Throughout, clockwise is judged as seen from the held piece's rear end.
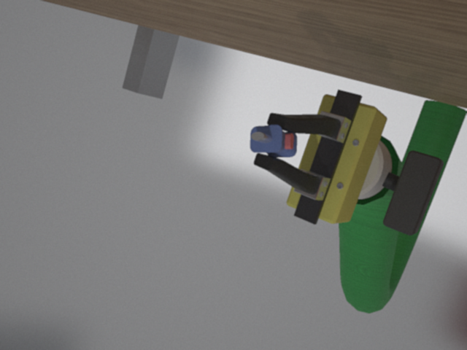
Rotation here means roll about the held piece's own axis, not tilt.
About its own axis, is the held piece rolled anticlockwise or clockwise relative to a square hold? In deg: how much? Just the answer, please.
19° clockwise
